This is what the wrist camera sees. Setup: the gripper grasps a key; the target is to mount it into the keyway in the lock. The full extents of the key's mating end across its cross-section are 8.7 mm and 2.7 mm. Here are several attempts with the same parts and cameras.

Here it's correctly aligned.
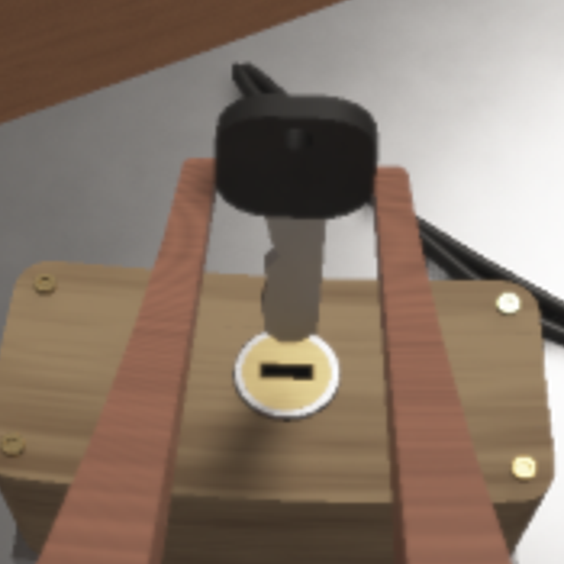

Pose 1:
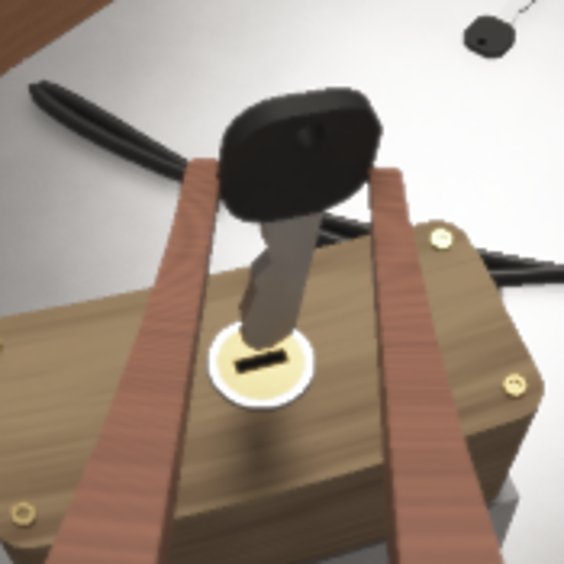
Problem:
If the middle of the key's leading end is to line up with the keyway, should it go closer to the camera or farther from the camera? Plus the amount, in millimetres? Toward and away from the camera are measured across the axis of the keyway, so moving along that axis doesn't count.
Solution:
Farther, 2.5 mm

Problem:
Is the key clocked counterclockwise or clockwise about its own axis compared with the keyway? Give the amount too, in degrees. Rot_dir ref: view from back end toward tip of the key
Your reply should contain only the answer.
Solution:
Counterclockwise, 1 degree

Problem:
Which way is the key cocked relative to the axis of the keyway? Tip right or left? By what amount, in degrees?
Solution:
Left, 6 degrees

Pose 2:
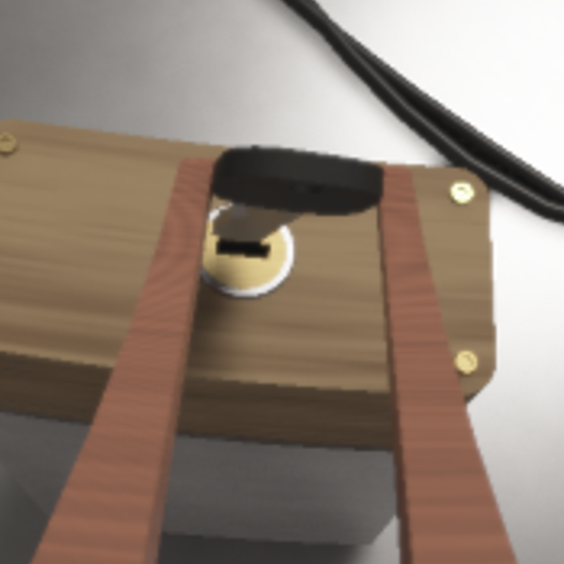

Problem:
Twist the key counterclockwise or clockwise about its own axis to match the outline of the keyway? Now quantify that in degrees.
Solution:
0 degrees

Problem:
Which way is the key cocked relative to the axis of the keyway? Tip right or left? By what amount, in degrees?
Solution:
Left, 9 degrees

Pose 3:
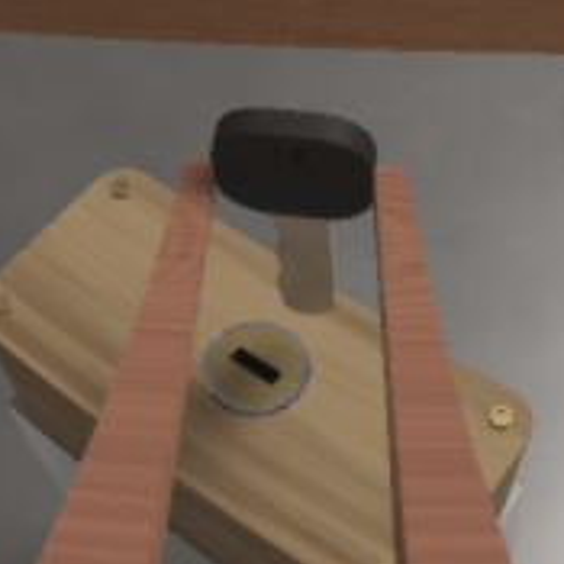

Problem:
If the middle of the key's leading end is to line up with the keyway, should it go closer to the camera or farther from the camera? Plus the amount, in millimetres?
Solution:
Closer, 4.5 mm

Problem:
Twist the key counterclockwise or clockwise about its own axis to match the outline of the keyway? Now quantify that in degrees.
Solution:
Clockwise, 28 degrees

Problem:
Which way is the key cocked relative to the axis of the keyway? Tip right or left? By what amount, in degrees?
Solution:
Right, 1 degree

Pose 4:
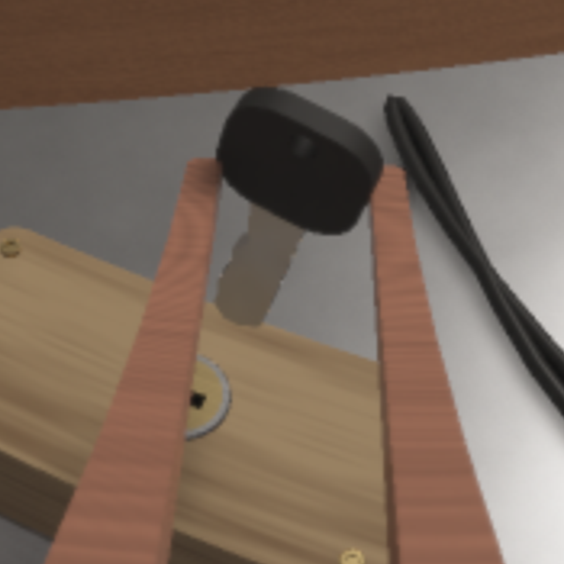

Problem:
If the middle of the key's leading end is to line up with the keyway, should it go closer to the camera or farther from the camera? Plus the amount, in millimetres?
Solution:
Closer, 2.2 mm

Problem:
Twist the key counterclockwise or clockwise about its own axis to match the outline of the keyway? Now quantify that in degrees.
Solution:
Counterclockwise, 2 degrees

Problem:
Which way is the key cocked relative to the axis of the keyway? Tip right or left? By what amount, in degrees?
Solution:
Left, 11 degrees

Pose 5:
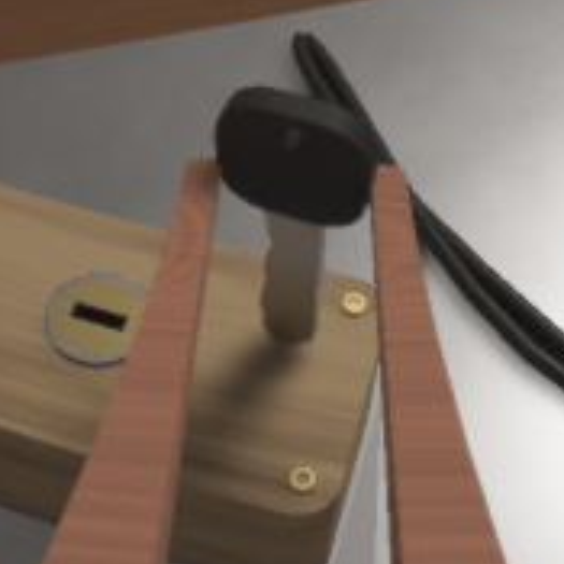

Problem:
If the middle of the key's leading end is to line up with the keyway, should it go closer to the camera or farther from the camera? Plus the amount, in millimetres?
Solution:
Farther, 6.2 mm

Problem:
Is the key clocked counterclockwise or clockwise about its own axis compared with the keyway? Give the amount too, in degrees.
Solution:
Clockwise, 4 degrees

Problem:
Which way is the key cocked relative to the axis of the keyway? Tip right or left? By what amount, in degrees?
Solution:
0 degrees

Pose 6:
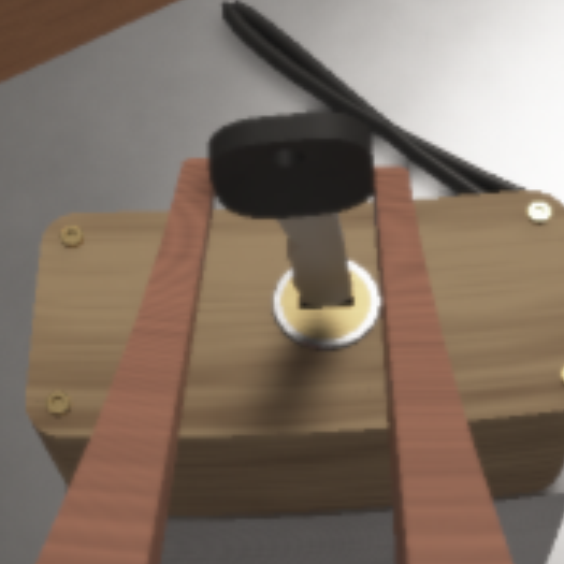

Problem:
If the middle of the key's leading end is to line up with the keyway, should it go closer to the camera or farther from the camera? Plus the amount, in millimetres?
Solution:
Farther, 1.7 mm

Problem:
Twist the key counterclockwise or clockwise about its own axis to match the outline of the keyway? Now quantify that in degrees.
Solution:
0 degrees

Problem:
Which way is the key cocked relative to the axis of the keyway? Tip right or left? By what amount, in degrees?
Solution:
Right, 6 degrees
